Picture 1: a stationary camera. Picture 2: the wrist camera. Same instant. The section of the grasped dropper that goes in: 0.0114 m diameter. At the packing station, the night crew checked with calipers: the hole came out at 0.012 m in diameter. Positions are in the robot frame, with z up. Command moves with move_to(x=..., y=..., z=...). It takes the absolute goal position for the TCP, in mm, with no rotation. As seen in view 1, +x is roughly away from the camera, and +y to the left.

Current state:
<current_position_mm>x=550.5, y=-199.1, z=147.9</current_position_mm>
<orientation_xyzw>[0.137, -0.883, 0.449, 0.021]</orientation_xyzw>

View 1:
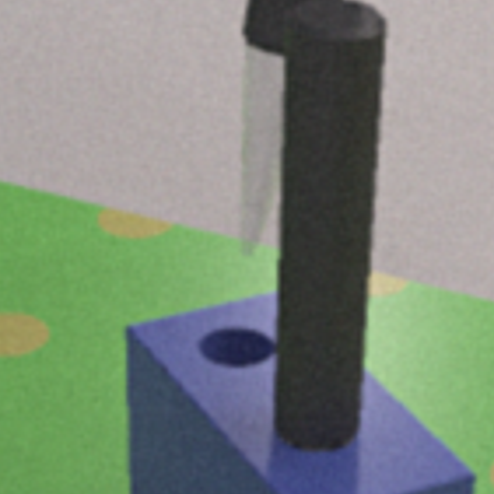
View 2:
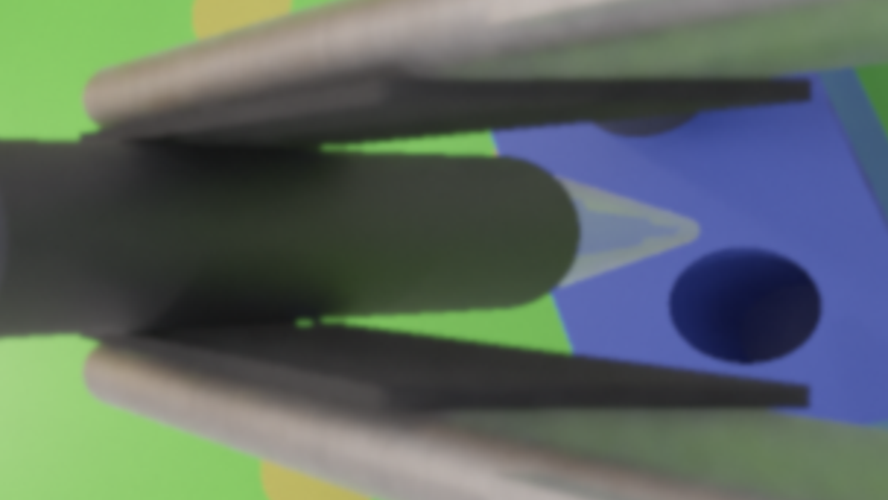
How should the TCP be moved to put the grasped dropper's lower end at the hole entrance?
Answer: move_to(x=555.0, y=-197.3, z=129.2)

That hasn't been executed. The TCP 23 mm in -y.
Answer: move_to(x=550.5, y=-222.1, z=147.9)
